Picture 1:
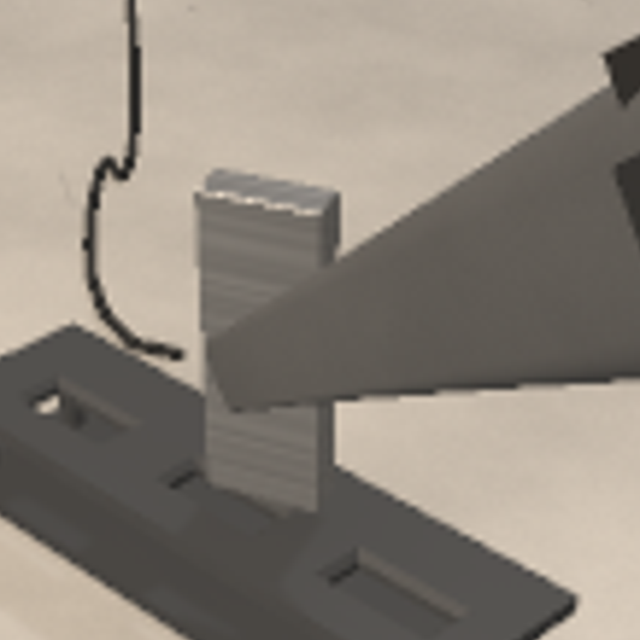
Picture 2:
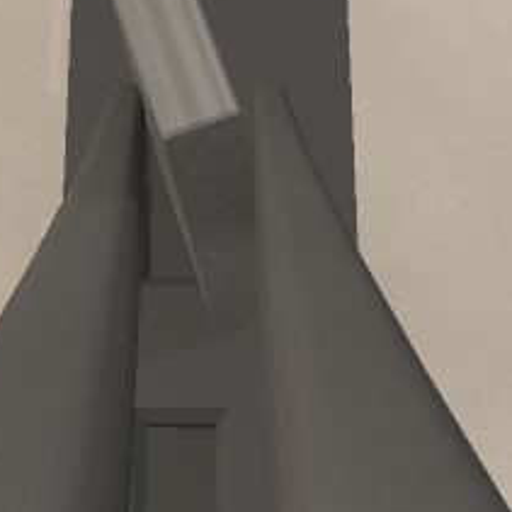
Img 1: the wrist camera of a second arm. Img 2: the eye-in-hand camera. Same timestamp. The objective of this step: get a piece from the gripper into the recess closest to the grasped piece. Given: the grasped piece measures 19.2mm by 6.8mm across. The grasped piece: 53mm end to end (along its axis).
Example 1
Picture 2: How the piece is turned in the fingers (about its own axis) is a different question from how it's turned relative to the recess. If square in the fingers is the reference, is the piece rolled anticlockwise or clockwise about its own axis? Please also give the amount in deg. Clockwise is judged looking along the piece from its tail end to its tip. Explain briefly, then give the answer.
Across its tip, its midline runs from (187, 248) to (245, 228)
Square in the fingers, that would run from (186, 239) to (247, 237)
So it's rolled about 18° anticlockwise
So: 18° anticlockwise
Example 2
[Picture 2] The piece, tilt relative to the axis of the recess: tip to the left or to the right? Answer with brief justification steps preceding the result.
Tip at (216, 238)
50 mm back along its center line: (170, 42)
If it were straight, that would be at (222, 40)
The difference has a component of 52.7 px to the left
At about 11.68 px/mm, that's 52.7 / 11.68 = 4.5 mm
Its tail end leans asin(4.5 / 50) = 5° that way, so its tip points to the right
So: right
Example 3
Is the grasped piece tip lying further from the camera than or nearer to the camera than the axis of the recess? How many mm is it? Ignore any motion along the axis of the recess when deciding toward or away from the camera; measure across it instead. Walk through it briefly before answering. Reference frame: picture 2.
Picture 2: tip at (216, 238), recess at (183, 189)
Picture 1: tip at (270, 487), recess at (223, 493)
Let g be the gap along the axis, d the offset away from picture 2's camera, and s the offset to the right in picture 2
s ≈ 3.8 mm
In picture 2 it looks -5.5 mm out along the axis: 0.36 g + 0.93 d - 0.02 s = -5.5
In picture 1 it looks 1.2 mm out along the axis: 0.82 g + 0.4 d + 0.41 s = 1.2
Solving: g = 3.0 mm, d = -7.0 mm
So: 7.0 mm nearer
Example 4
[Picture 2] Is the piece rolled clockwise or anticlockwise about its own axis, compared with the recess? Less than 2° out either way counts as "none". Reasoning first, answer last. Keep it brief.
Across its tip, its midline runs from (187, 248) to (245, 228)
Matched to the recess, that would run from (186, 239) to (247, 237)
So it's rolled about 18° anticlockwise
So: anticlockwise
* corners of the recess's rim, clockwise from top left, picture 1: (165, 478), (197, 460), (283, 510), (251, 528)
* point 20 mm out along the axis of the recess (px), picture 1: (227, 389)
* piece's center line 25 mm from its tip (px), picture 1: (268, 359)
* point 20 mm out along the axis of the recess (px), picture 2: (182, 119)
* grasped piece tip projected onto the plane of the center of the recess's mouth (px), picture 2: (216, 246)
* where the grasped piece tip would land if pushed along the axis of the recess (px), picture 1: (269, 502)
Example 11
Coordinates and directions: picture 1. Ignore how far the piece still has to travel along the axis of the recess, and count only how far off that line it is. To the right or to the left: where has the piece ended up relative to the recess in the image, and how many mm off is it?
To the right, 7.6 mm
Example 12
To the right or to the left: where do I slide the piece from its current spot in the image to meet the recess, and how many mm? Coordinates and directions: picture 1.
To the left, 7.6 mm
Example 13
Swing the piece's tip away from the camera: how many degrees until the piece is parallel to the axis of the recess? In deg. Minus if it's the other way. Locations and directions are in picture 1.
-4
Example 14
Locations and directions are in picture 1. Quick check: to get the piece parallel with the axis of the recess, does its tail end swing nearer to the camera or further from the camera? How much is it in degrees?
4° further
